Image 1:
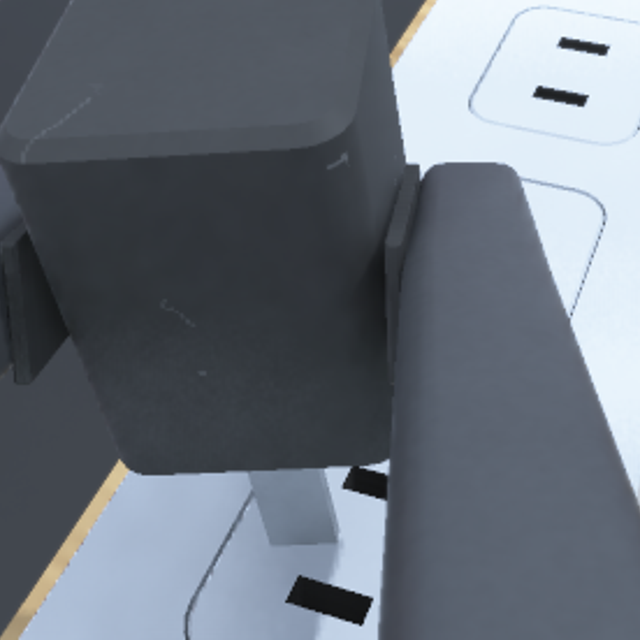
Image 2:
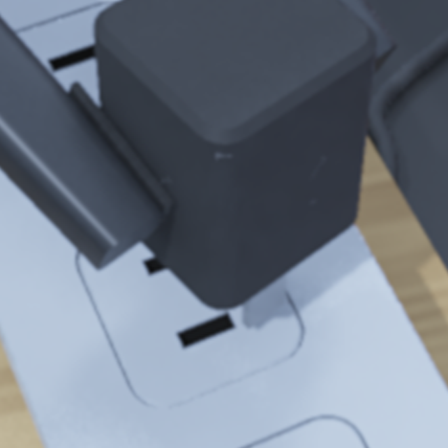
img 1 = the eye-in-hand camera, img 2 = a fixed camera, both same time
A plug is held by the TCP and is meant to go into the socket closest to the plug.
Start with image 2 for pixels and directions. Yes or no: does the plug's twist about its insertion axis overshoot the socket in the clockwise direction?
No
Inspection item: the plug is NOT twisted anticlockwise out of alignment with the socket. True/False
False
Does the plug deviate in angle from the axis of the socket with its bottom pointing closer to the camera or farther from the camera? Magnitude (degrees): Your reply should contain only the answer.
Closer, 1°
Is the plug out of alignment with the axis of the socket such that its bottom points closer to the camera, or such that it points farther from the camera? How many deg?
Closer, 1°
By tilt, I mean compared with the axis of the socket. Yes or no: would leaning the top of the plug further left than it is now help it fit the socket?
yes
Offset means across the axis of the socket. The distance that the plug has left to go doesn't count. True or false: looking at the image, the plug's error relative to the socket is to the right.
True
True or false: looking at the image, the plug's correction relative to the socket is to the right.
False
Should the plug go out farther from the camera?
Yes
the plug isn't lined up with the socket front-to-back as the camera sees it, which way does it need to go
back, away from the camera
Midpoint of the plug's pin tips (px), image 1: (314, 482)
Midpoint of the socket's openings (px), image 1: (356, 540)
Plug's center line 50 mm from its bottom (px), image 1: (203, 61)
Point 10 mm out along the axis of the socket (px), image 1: (348, 478)
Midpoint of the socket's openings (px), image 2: (188, 293)
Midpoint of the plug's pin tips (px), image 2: (232, 283)
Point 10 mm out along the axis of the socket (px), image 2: (181, 253)
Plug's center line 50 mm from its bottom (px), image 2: (236, 37)
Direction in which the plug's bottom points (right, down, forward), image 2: [-0.11, 0.61, 0.78]
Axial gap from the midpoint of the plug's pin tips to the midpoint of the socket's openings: 3 mm
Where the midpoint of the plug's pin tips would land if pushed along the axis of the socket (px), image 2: (234, 295)
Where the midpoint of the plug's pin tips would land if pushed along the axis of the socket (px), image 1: (317, 500)
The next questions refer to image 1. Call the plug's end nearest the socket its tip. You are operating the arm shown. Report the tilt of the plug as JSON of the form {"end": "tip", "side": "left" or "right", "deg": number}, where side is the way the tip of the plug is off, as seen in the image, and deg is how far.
{"end": "tip", "side": "right", "deg": 4}
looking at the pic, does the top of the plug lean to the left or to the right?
left
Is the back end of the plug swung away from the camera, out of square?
Yes
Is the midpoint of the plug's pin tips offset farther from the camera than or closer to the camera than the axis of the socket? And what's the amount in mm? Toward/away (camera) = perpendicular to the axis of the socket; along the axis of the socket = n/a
Farther, 5 mm
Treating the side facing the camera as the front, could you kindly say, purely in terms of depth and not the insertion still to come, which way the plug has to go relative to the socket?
Toward the front
